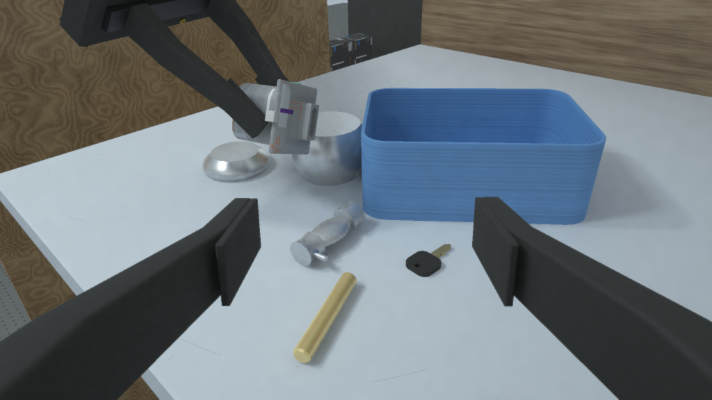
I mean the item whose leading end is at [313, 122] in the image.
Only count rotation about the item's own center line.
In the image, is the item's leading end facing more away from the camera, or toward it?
toward

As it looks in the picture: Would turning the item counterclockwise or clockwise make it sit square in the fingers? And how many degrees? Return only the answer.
counterclockwise, 24°

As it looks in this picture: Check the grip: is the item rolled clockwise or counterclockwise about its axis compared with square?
clockwise

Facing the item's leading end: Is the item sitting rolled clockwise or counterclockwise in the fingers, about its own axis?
clockwise
